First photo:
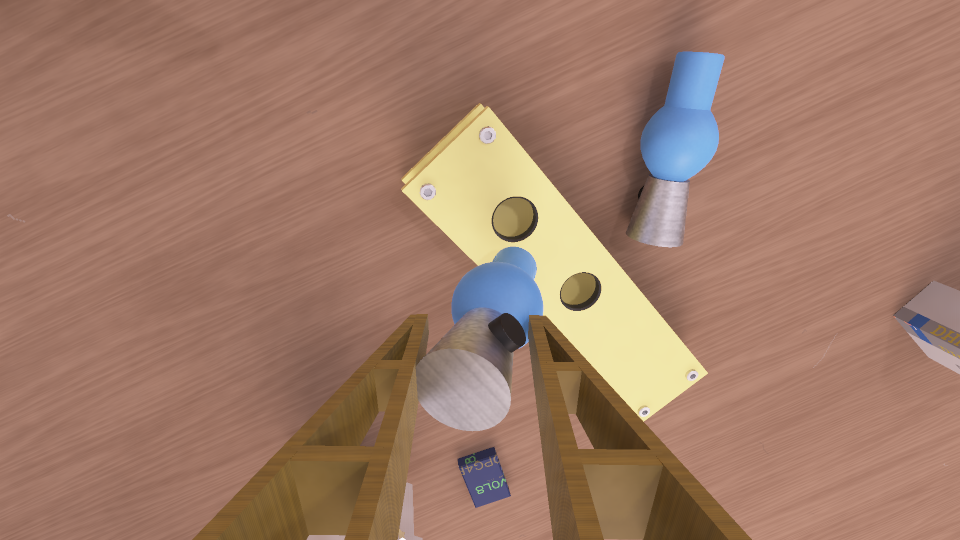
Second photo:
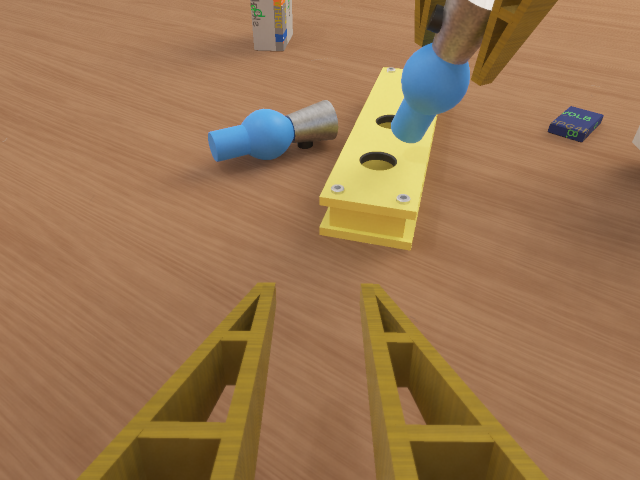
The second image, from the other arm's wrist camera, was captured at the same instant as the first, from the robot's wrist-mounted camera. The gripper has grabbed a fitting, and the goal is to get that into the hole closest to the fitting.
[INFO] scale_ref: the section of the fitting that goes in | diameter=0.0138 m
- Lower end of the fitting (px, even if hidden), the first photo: (514, 266)
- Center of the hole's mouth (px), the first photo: (515, 219)
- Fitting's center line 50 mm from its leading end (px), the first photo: (473, 361)
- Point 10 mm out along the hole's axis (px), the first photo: (522, 229)
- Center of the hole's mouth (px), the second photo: (378, 160)
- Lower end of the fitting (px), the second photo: (406, 131)
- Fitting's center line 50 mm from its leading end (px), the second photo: (468, 19)
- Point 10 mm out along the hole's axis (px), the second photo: (380, 138)
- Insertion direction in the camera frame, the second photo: [0.00, 0.78, 0.63]
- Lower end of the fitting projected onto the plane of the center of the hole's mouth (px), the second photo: (403, 155)
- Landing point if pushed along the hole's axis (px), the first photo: (507, 253)

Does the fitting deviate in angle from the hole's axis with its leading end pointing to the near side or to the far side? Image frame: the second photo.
Far side

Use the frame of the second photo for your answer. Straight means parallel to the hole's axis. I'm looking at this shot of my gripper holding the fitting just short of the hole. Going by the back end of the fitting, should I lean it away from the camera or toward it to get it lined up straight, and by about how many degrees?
Away from the camera, 17°

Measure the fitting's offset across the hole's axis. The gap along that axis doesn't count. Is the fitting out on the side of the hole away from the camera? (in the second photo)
Yes

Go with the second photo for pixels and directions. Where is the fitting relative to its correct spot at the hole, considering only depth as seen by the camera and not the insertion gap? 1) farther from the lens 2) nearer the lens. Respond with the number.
1

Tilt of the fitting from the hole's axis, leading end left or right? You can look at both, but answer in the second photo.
Left

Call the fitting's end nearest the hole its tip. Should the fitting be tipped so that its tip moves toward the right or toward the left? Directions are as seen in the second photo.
Its tip should move toward the right.

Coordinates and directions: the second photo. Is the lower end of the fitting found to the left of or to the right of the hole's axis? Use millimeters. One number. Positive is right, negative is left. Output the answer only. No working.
10

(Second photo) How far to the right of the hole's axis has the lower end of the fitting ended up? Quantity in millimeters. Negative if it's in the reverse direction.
10
